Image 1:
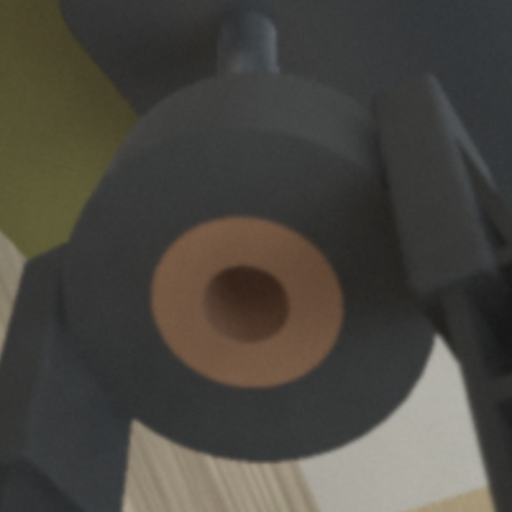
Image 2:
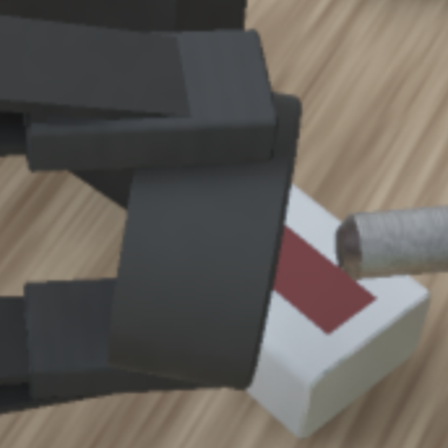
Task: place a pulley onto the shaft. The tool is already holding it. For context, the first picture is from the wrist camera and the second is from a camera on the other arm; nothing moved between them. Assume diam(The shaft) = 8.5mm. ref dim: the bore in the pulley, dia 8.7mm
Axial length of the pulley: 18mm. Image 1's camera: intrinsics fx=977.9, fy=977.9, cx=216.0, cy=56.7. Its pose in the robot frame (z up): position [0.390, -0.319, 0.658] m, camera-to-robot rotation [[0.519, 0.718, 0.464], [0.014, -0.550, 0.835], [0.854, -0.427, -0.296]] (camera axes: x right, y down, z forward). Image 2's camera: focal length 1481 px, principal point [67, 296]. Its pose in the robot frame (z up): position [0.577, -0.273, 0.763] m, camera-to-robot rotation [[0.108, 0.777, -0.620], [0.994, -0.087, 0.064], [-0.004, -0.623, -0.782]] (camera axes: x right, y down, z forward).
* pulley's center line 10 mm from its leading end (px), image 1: [253, 264]
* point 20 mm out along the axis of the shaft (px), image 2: [183, 261]
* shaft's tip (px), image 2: [339, 248]
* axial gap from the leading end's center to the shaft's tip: 8.4 mm
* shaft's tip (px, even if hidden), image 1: [250, 180]
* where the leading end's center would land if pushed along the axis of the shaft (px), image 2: [341, 239]

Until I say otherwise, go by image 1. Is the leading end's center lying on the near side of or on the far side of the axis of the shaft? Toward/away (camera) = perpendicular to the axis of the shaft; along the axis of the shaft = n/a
near side

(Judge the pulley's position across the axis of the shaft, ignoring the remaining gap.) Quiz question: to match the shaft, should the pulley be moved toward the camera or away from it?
Away from it
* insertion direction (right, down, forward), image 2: [0.99, -0.09, 0.06]
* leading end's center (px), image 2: [275, 245]
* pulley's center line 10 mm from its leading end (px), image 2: [197, 231]
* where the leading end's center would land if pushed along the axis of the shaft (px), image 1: [260, 175]

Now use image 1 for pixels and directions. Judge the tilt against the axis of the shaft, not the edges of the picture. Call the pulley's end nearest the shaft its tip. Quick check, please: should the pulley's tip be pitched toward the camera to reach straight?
Yes

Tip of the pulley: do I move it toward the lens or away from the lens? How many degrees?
Toward the lens, 16°

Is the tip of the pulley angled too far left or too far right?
Too far right
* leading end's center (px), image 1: [262, 222]
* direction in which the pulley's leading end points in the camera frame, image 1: [0.14, -0.29, 0.95]
